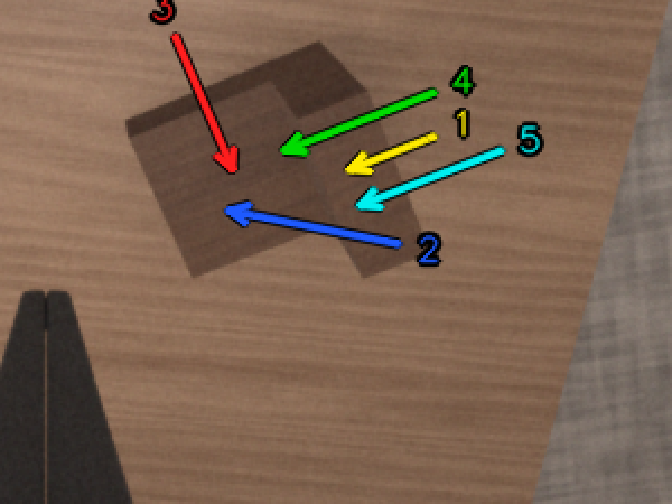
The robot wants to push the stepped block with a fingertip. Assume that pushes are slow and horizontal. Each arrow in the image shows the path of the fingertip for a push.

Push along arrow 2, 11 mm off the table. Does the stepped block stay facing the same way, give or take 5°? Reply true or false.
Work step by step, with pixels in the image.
The push goes from (397, 243) to (229, 210).
In the image, it goes mostly left.
The center of mass is at (288, 161). Projected to the push's height, it's at (283, 153).
The push's line passes below the center of mass.
Pushing left, below the center of mass, turns it clockwise.
Answer: false
